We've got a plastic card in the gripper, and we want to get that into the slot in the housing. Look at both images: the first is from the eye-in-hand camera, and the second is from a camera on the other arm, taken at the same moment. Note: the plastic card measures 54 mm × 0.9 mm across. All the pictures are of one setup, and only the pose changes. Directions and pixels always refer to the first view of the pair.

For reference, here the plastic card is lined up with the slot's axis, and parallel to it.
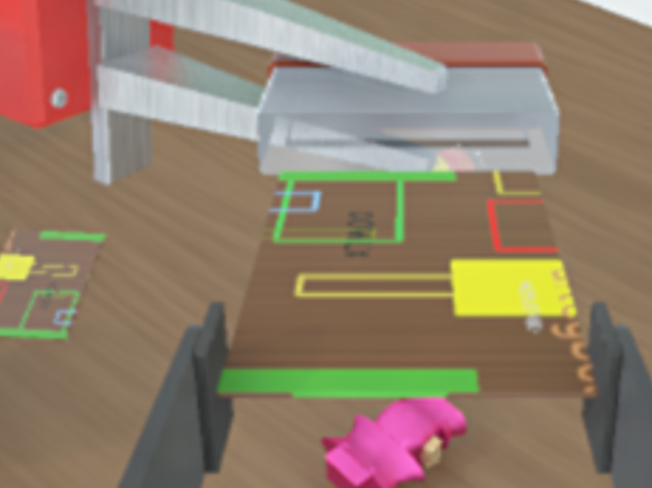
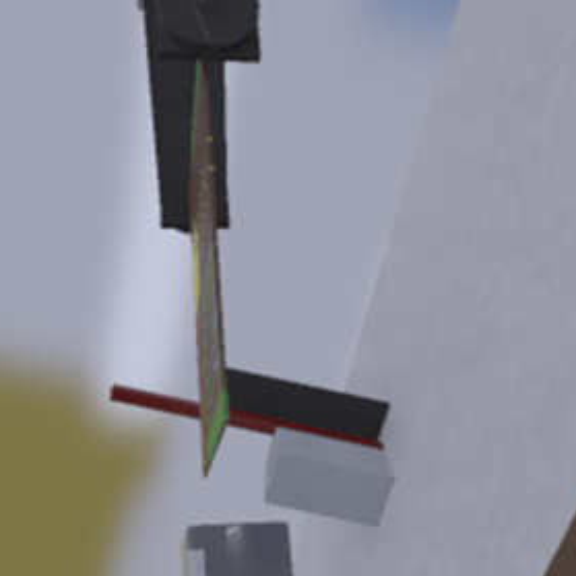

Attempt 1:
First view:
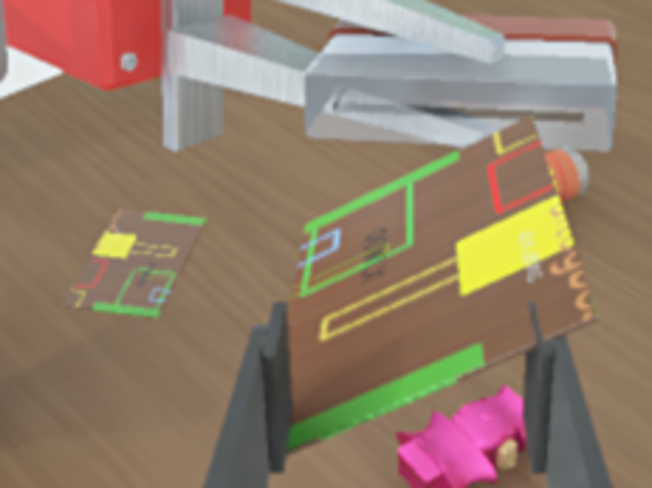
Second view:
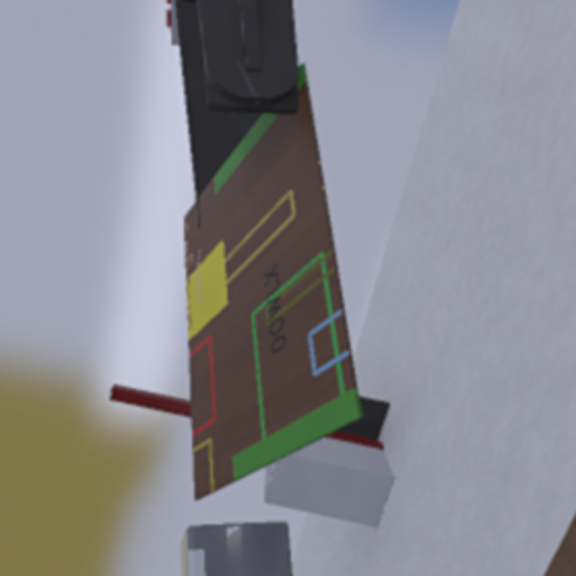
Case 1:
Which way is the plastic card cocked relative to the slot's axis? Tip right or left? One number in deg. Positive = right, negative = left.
-8
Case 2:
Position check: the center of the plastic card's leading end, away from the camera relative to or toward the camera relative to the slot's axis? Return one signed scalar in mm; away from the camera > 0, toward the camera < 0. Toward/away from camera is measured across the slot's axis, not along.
11
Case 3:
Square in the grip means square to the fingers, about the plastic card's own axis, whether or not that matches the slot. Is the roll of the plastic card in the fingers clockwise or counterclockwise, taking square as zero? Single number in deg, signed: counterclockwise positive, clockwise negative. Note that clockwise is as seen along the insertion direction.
28
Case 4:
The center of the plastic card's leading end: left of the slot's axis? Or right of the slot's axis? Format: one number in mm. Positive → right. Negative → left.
-4
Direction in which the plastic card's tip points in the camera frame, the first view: [0.00, -0.44, 0.90]
